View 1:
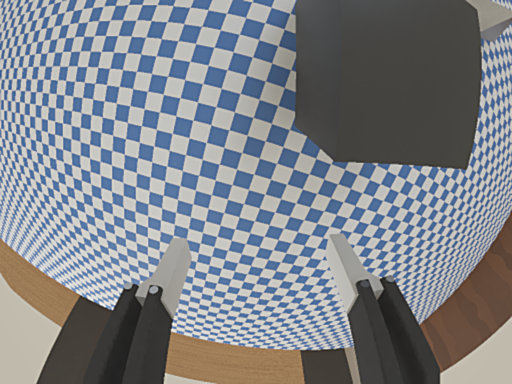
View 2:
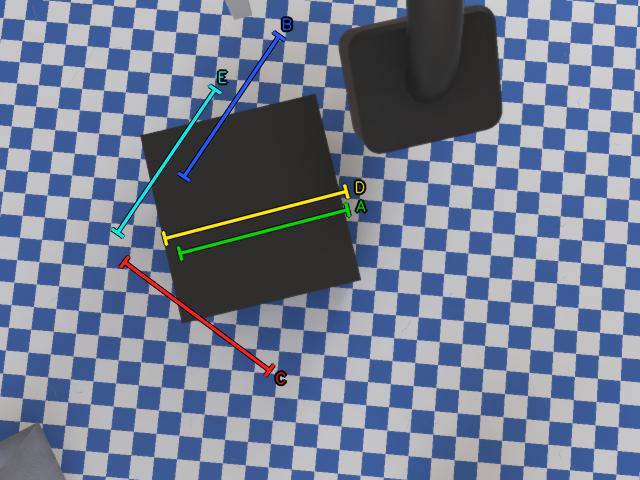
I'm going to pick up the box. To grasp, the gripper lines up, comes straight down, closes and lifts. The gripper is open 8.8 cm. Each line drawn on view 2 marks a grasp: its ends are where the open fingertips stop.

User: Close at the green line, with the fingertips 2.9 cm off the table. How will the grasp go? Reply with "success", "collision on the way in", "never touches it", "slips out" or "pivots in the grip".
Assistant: success

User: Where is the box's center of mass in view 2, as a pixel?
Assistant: (258, 216)
